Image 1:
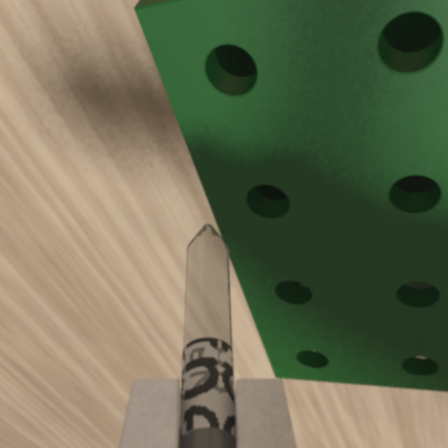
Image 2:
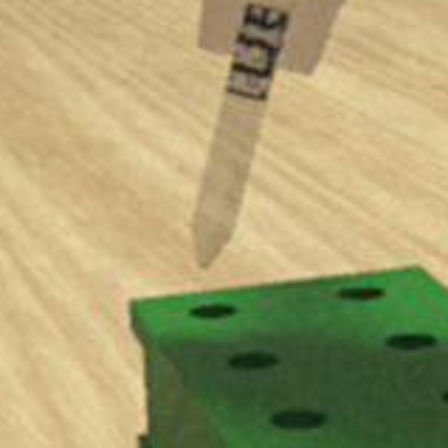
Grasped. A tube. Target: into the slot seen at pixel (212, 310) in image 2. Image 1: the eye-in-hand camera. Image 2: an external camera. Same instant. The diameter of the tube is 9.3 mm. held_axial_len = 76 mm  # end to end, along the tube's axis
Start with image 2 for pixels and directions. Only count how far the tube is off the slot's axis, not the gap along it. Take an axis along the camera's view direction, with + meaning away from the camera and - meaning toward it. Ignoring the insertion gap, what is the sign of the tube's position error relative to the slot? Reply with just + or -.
-

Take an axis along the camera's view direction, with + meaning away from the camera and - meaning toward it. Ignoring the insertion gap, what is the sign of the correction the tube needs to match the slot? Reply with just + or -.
+

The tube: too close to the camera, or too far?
Too close

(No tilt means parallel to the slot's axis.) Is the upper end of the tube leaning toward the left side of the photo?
No

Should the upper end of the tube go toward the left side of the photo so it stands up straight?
Yes

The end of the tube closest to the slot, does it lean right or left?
It leans left.

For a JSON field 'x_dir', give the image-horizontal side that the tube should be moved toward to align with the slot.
right

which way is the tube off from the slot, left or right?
left

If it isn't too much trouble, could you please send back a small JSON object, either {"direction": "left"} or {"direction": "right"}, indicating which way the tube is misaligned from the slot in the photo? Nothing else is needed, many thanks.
{"direction": "left"}

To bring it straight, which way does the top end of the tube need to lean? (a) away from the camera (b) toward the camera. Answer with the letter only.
b

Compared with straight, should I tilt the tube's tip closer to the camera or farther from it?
Farther from the camera.
